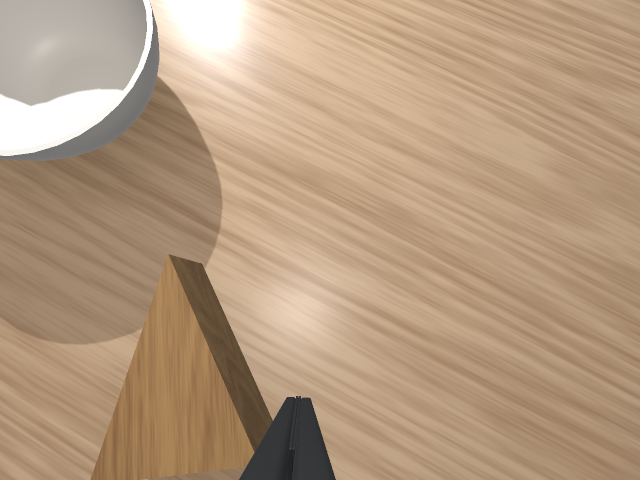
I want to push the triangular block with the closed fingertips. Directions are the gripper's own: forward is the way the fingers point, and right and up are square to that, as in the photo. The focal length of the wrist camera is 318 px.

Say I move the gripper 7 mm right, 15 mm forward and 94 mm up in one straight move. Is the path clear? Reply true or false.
true
